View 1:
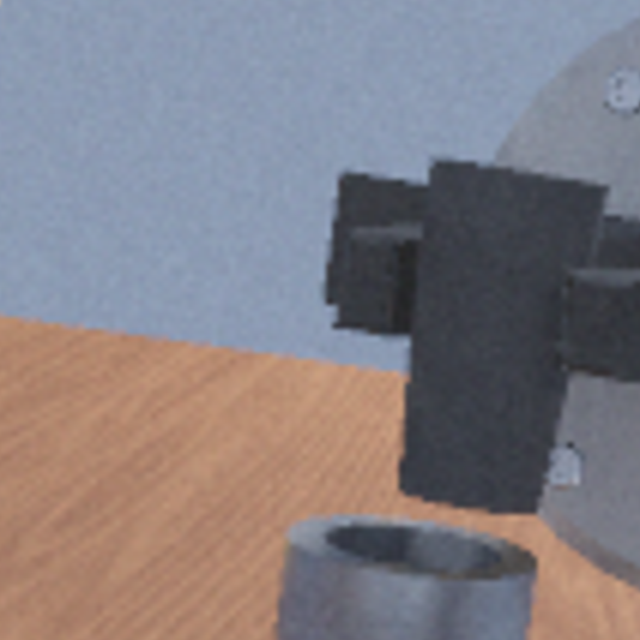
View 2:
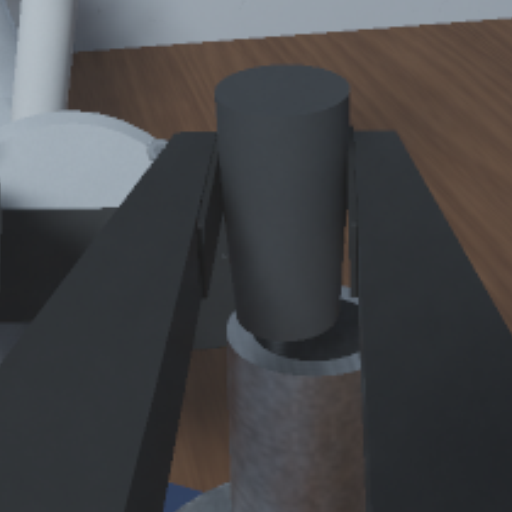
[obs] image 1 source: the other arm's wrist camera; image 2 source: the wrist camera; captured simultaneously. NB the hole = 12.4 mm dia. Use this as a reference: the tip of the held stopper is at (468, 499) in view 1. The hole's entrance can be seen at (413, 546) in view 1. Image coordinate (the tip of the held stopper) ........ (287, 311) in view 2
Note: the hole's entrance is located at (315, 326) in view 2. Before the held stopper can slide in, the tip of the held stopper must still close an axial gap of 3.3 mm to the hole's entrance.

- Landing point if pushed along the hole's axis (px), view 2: (288, 342)
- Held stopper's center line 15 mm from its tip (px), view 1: (502, 286)
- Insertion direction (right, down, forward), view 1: [-0.14, 0.96, 0.24]
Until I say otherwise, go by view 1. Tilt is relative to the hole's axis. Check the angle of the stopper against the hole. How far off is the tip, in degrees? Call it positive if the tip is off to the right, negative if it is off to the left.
-2°
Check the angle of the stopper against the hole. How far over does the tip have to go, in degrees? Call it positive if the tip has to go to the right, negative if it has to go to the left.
+2°
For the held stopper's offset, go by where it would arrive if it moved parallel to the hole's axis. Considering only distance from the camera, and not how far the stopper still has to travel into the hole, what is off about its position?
It is too far from the camera
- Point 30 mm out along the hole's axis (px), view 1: (469, 105)
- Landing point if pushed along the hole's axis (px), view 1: (461, 546)
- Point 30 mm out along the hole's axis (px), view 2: (312, 33)
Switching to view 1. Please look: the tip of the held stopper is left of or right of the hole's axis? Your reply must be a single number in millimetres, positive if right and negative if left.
3.3
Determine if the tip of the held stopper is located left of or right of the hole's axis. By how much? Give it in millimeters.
Right, 3.3 mm
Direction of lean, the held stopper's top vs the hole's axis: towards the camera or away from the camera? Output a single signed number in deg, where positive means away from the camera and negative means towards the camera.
3
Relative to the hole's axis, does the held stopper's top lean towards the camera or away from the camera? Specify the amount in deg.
Away, 3°
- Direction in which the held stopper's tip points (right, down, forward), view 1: [-0.16, 0.97, 0.18]
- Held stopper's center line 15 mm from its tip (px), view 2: (284, 167)
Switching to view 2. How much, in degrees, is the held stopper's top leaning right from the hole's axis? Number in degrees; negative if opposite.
-1
